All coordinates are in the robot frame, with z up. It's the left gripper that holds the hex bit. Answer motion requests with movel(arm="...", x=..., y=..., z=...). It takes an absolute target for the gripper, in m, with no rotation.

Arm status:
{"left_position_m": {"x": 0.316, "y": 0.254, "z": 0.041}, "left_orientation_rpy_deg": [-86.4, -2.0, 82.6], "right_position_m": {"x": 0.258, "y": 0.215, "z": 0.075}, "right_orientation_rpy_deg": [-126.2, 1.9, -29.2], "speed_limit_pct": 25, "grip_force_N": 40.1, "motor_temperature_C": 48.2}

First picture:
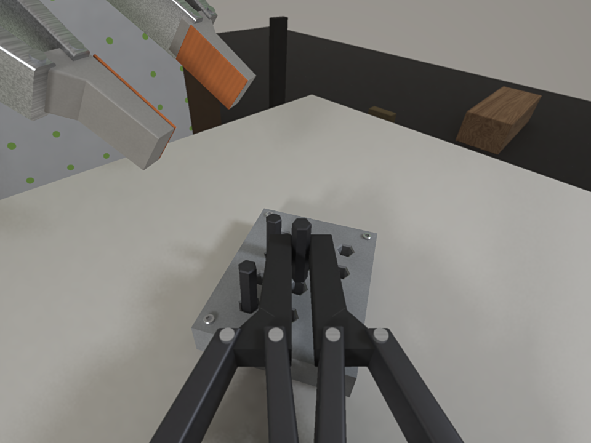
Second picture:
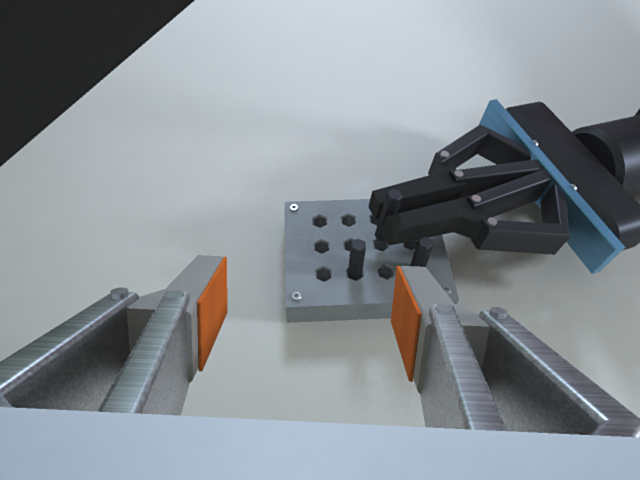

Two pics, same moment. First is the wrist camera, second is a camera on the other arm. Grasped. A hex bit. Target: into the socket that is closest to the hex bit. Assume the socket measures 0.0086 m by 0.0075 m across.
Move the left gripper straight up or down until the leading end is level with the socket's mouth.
movel(arm="left", x=0.316, y=0.254, z=0.035)
